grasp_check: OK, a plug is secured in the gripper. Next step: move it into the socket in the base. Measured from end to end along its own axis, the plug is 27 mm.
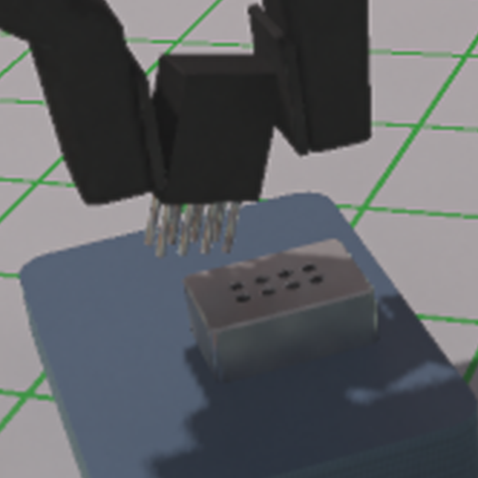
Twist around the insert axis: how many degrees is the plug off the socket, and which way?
13°, counterclockwise
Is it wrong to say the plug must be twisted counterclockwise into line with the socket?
Yes
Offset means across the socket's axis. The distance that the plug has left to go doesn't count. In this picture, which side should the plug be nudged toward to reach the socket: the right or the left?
It should be nudged toward the right.
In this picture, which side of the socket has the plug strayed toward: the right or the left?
It has strayed toward the left.
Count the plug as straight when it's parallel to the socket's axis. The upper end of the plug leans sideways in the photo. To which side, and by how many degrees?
Right, 18°
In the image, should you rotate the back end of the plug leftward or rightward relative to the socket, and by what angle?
Leftward, 18°
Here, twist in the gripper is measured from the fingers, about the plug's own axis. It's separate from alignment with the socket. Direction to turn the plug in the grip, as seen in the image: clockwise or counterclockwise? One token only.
clockwise
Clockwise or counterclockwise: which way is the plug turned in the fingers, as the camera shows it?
counterclockwise
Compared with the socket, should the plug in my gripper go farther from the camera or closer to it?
It should go closer to the camera.
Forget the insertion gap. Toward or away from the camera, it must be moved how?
Toward the camera
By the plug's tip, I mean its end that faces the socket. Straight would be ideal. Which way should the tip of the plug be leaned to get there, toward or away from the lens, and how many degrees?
Away from the lens, 3°
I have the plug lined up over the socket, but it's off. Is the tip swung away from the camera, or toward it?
Toward the camera.
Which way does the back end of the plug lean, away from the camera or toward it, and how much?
Away from the camera, 3 degrees.
